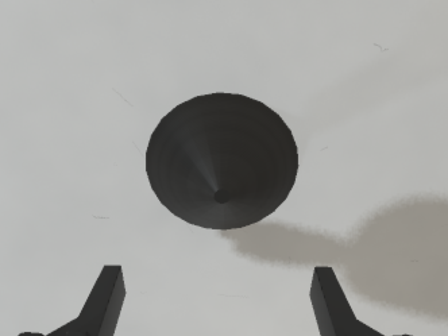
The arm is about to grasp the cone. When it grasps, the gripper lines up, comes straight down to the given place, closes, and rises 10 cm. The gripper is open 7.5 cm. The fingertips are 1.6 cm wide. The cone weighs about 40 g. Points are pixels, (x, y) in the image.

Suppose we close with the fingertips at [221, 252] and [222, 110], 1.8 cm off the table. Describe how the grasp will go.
It slips out of the fingers as they lift.
